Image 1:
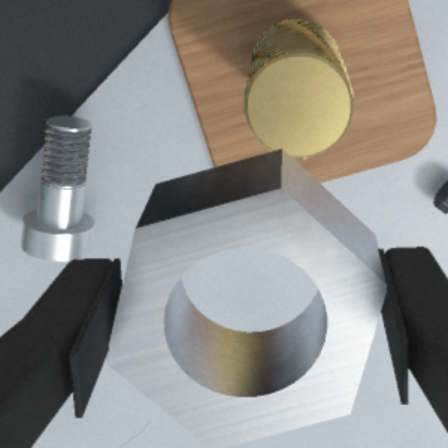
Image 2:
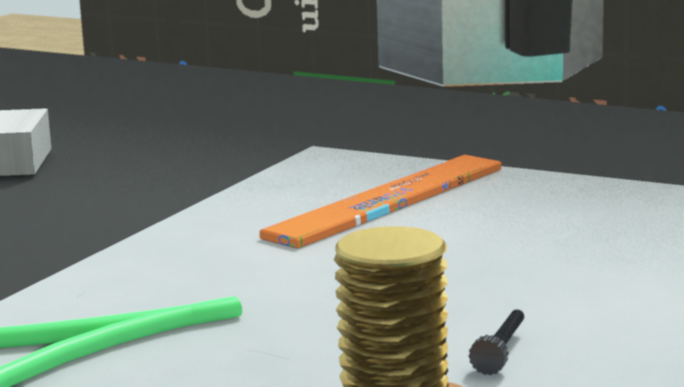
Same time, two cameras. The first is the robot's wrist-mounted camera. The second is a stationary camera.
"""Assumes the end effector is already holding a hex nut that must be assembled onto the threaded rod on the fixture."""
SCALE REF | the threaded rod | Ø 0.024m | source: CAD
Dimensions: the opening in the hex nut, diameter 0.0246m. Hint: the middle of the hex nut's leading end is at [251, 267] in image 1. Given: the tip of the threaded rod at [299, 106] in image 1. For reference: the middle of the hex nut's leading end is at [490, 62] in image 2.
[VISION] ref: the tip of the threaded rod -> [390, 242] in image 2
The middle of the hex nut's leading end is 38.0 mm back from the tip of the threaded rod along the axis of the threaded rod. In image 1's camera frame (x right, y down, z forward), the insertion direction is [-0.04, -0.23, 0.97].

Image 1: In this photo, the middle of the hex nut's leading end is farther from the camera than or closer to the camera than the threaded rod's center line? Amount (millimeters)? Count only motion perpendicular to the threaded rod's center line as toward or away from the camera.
19.4 mm farther
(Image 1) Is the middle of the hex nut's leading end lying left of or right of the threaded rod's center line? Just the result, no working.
Left
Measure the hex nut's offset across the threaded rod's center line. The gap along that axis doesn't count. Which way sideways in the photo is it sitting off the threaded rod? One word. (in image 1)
left
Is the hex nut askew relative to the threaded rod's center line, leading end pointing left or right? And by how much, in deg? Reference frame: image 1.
0°
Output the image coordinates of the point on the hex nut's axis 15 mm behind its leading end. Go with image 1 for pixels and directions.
[247, 307]
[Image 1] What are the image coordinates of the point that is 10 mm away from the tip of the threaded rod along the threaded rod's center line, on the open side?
[300, 119]
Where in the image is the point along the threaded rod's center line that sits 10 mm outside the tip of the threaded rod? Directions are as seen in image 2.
[388, 196]
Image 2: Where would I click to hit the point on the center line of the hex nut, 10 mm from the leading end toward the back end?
[490, 12]
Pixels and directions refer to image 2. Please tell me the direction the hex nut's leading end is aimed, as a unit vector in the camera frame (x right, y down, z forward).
[0.04, 0.96, 0.29]
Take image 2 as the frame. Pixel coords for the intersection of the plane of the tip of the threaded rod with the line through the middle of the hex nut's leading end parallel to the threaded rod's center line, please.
[491, 244]
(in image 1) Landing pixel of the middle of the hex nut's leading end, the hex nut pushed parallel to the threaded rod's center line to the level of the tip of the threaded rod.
[258, 193]
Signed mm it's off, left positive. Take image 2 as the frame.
-21.0 mm
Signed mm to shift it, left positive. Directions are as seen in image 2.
21.0 mm
